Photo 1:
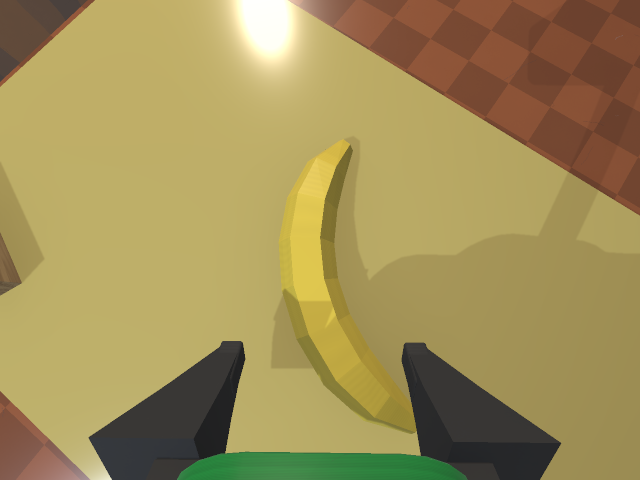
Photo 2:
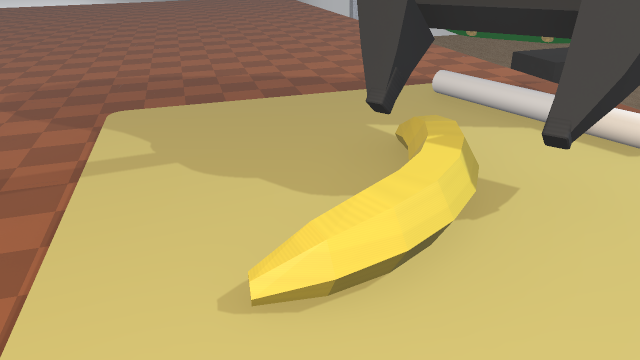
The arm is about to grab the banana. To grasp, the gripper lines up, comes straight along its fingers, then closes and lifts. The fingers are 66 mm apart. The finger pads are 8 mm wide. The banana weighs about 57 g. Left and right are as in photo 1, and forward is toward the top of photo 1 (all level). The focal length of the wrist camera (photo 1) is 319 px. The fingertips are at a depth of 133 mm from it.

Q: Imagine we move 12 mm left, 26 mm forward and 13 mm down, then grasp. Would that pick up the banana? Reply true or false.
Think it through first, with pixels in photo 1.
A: Open fingertips: [227, 288] and [366, 289]
Their height above the table: 14 mm
Way in: clear.
The fingers overlap it by 17 mm from their tips.
Width at the pads: 28 mm
Once gripped, the pads press on it about 20° from head-on.
Weight: about 57 g
Center of mass: [326, 281]
The pads can hold that.
Answer: true

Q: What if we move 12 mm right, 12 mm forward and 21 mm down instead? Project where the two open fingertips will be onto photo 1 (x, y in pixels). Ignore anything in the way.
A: [281, 320] and [415, 321]

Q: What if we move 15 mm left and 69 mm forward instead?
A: [218, 195] and [360, 195]
